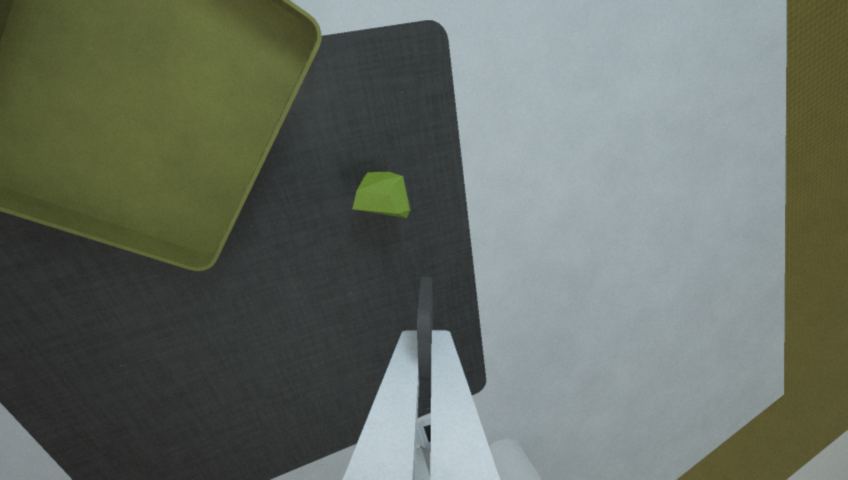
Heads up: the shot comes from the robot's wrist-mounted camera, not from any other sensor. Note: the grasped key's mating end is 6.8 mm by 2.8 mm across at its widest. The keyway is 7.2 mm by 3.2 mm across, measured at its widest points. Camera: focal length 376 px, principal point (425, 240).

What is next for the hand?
Roll the grasped key 19° counterclockwise, as seen from its rear end. Shift the grasped key 1 mm right and 3 mm towards the camera. Then guide it straight in.
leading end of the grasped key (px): (427, 406)
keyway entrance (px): (429, 433)
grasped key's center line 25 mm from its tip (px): (426, 357)
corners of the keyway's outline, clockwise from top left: (423, 426), (430, 424), (436, 440), (428, 442)
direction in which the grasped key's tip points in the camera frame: [0.01, 0.90, 0.44]
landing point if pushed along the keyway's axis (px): (427, 426)
